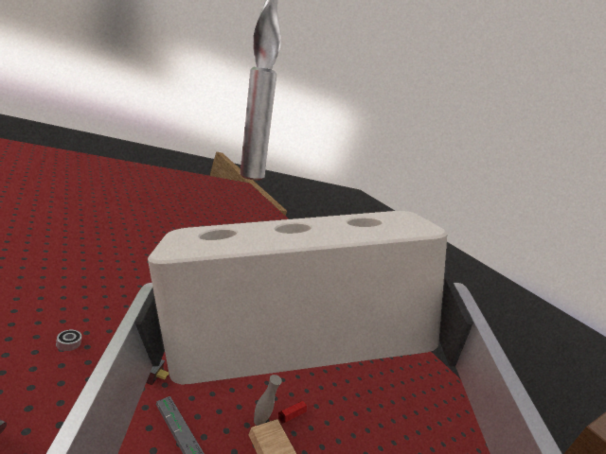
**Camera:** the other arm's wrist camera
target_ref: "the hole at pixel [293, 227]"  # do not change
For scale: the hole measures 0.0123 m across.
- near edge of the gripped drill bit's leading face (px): (251, 179)
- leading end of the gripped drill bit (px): (252, 177)
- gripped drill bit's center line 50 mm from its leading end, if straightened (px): (241, 59)
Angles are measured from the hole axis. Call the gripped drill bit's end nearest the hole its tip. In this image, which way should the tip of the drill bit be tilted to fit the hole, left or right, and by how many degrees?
Right, 11 degrees
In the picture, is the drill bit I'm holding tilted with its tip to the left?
Yes
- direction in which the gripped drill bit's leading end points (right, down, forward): [-0.16, 0.93, 0.34]
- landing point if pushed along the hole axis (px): (254, 201)
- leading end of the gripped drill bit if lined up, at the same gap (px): (291, 195)
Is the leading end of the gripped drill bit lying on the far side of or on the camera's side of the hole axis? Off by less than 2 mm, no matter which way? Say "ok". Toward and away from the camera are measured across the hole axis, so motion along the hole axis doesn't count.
far side
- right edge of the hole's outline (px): (310, 226)
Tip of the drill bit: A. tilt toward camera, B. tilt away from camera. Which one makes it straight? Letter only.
A
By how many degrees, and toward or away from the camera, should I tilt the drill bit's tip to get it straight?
4 degrees, toward the camera.
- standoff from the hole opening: 11 mm
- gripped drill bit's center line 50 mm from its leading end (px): (264, 60)
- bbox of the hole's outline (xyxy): [275, 222, 310, 232]
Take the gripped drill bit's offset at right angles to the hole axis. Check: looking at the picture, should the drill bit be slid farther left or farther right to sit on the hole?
Farther right
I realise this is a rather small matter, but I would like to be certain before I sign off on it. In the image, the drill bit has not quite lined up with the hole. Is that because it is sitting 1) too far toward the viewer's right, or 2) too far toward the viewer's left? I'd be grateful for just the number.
2
